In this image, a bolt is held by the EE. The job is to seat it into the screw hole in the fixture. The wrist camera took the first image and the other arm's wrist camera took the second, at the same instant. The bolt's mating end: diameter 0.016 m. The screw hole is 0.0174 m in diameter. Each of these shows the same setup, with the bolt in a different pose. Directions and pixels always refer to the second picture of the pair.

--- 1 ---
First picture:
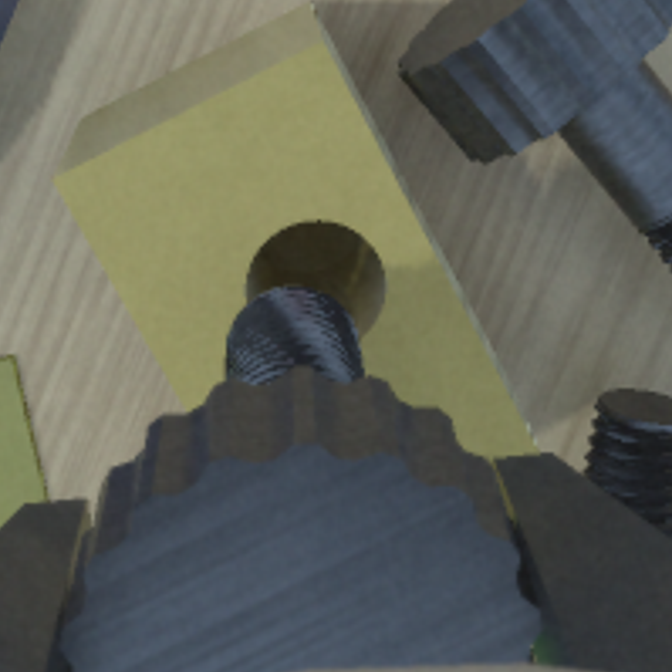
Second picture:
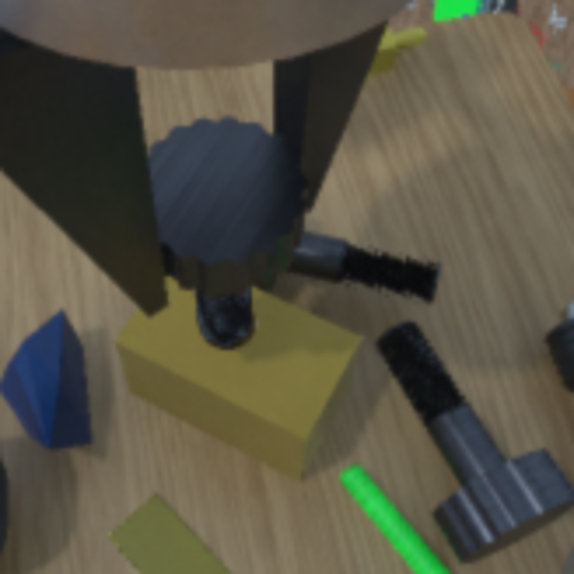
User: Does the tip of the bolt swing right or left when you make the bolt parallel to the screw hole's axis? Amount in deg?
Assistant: Right, 1 degree
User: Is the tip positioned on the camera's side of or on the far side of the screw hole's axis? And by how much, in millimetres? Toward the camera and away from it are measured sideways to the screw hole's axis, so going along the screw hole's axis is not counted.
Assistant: Camera's side, 4.8 mm
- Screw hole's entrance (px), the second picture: (227, 323)
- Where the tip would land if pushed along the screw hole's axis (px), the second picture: (225, 338)
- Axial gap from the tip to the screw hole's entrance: 10.9 mm

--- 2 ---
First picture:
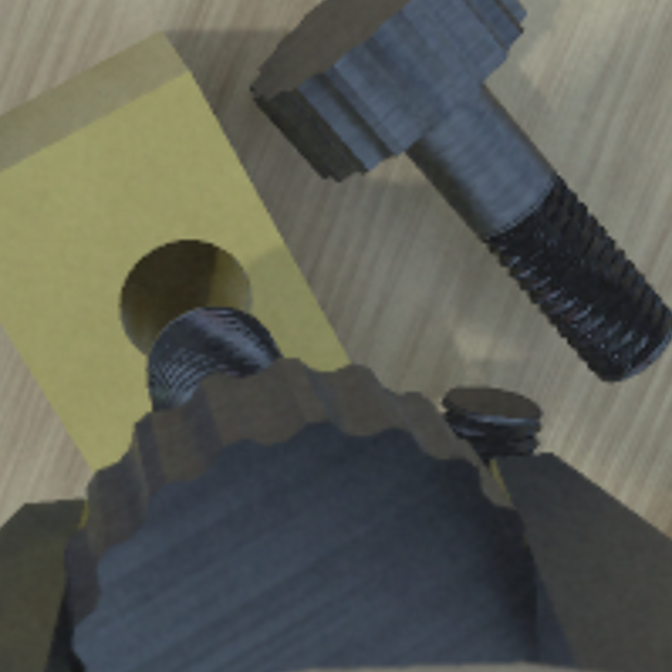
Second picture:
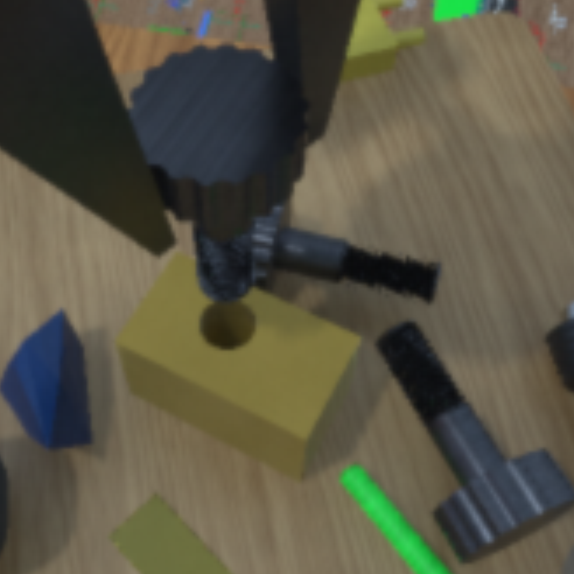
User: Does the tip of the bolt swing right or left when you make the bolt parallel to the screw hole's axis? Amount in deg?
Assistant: 0 degrees
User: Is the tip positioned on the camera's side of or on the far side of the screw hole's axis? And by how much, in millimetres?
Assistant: 0.0 mm
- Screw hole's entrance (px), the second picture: (227, 323)
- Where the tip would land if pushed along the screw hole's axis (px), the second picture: (228, 323)
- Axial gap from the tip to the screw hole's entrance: 26.2 mm

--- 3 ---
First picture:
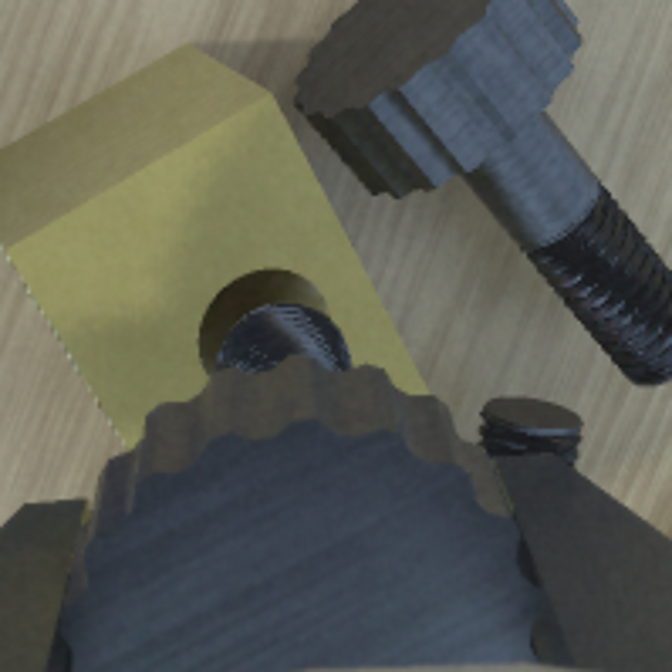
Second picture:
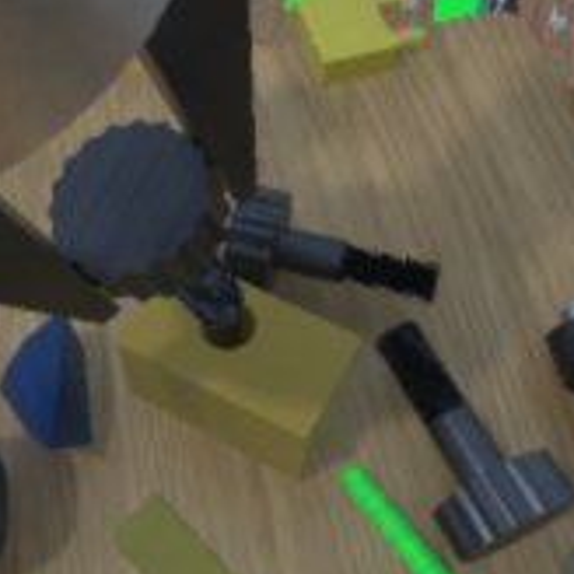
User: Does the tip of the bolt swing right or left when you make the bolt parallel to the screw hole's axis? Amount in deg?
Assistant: Left, 15 degrees
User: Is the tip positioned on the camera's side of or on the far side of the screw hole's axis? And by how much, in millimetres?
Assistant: Camera's side, 0.1 mm
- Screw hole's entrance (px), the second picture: (227, 323)
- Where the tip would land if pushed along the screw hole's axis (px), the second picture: (220, 324)
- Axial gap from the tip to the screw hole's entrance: 13.5 mm

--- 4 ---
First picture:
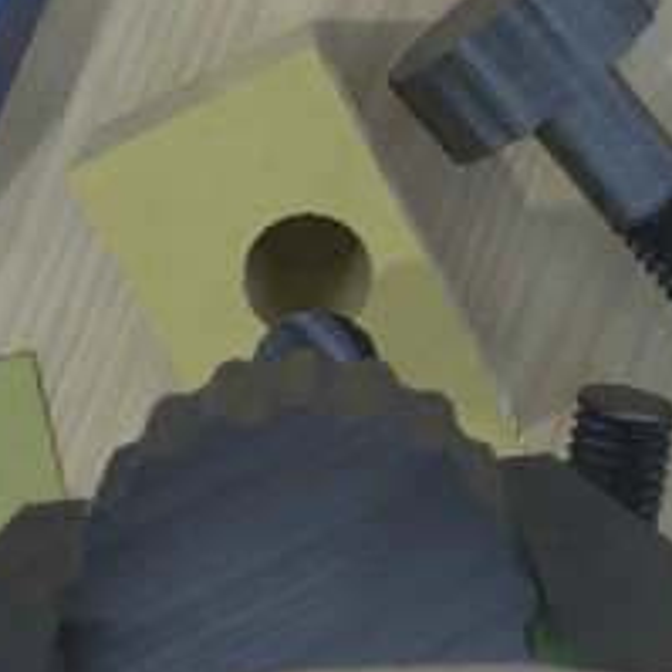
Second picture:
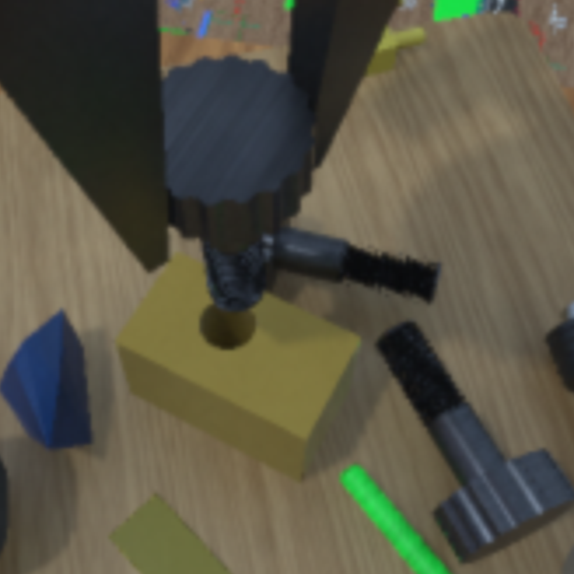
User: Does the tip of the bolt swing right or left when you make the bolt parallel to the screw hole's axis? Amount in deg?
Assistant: Left, 1 degree
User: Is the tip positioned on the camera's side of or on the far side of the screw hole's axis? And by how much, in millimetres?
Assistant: Camera's side, 3.8 mm
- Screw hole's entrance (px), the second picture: (227, 323)
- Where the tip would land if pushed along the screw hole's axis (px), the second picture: (238, 334)
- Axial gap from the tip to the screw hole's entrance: 27.9 mm

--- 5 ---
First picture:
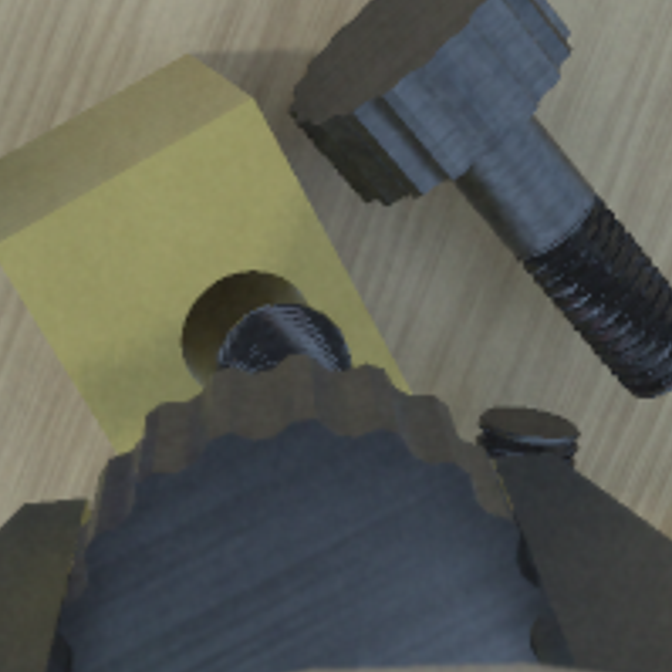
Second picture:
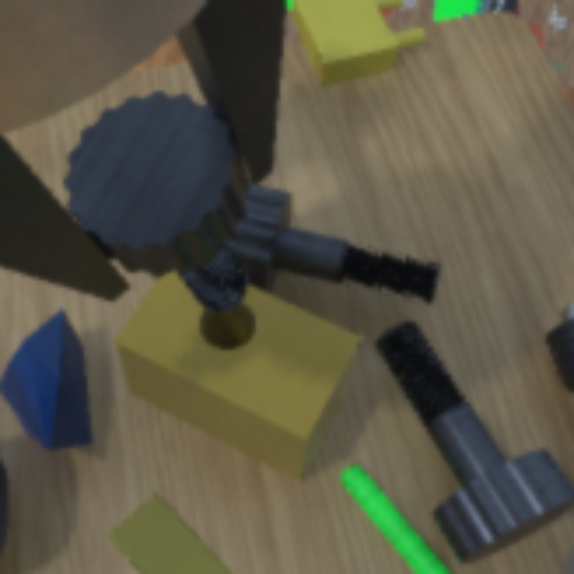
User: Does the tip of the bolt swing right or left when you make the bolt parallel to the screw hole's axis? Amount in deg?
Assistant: Left, 11 degrees
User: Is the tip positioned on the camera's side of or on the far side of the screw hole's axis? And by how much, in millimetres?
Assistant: Far side, 1.9 mm
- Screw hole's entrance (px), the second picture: (227, 323)
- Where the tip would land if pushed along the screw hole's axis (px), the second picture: (223, 318)
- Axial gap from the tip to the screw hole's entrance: 18.5 mm
